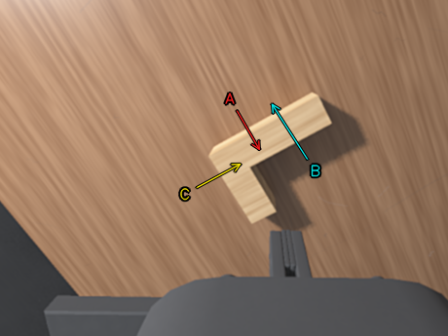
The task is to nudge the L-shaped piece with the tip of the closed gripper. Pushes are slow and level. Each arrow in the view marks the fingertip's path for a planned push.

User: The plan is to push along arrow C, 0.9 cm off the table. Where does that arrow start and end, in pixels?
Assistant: From (196, 187) to (240, 164)

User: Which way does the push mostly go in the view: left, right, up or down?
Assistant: right

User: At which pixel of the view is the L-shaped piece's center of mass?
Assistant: (262, 153)

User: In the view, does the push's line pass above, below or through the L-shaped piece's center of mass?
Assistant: Through it

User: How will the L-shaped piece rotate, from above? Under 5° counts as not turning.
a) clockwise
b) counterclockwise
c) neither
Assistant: c
